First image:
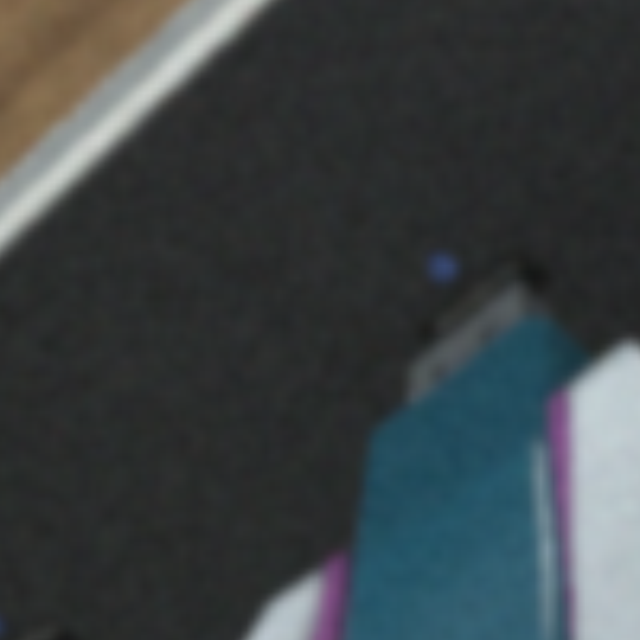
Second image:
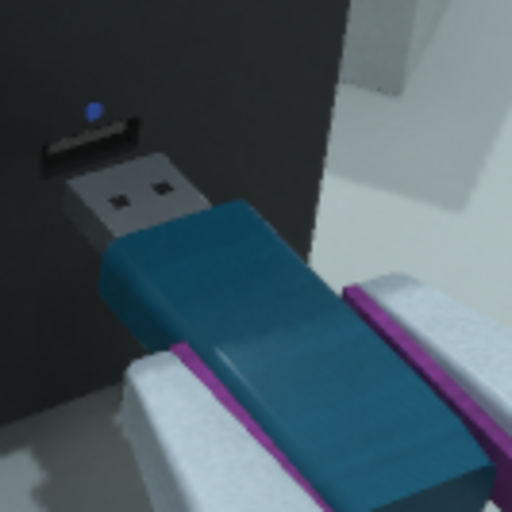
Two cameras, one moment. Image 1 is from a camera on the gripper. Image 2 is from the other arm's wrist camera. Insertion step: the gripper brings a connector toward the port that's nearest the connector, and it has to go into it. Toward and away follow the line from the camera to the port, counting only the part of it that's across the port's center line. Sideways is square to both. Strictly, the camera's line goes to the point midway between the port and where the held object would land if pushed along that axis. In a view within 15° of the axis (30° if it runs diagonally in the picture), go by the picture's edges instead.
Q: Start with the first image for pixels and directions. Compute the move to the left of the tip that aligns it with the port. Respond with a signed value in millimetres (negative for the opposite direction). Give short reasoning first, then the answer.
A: Tip at [482, 340], port at [484, 306]
Gap along the axis ≈ 5.5 mm
Pushed straight in, it lands at [482, 313]
Its miss has a component of 2.3 px to the left
Scale that way ≈ 11.49 px/mm
Offset = 2.3 / 11.49 = 0.2 mm
=> -0.2
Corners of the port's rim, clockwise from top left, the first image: [413, 331], [517, 243], [556, 280], [453, 367]
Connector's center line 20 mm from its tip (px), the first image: [483, 458]
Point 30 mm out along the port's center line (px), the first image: [486, 483]
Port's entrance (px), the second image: [90, 148]
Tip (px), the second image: [111, 180]
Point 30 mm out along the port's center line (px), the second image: [245, 317]
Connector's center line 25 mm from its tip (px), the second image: [242, 324]
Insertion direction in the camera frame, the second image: [-0.42, -0.54, 0.72]
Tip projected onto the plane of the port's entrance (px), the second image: [85, 152]
